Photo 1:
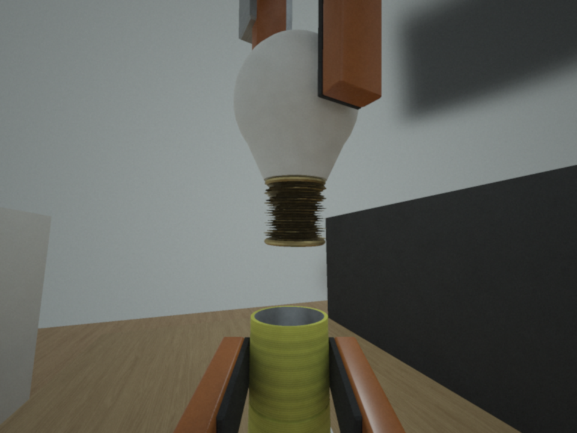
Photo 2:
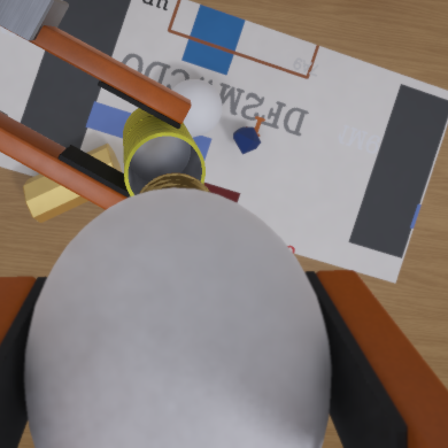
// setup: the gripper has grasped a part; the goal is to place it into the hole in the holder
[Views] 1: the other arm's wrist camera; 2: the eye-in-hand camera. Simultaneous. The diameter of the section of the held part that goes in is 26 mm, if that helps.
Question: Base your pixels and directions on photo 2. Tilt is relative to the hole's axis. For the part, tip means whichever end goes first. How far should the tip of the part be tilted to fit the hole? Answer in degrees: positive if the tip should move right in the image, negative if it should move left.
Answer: -6°
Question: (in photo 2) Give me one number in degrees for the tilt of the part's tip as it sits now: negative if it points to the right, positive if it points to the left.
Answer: -6°
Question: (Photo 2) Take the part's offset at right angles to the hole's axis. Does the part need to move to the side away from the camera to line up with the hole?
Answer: No
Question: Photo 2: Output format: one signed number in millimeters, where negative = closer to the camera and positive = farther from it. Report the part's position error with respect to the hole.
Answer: 2.5
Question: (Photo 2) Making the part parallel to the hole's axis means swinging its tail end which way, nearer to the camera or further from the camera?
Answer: further
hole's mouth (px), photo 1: [289, 314]
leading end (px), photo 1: [294, 243]
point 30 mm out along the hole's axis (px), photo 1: [289, 237]
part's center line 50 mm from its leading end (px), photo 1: [295, 123]
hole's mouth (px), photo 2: [165, 172]
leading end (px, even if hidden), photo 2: [175, 213]
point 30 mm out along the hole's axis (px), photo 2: [175, 209]
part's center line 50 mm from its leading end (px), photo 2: [177, 318]
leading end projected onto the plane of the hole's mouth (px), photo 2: [165, 180]
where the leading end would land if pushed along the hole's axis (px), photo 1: [294, 313]
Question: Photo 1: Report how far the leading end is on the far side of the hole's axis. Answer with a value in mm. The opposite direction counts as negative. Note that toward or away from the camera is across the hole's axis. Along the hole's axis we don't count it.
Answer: 1.4
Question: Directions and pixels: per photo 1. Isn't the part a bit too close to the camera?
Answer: No
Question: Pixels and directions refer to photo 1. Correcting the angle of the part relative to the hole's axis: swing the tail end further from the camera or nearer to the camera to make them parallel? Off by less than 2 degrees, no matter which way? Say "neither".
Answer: further
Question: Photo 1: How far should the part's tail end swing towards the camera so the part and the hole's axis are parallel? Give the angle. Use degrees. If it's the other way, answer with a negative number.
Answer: -7
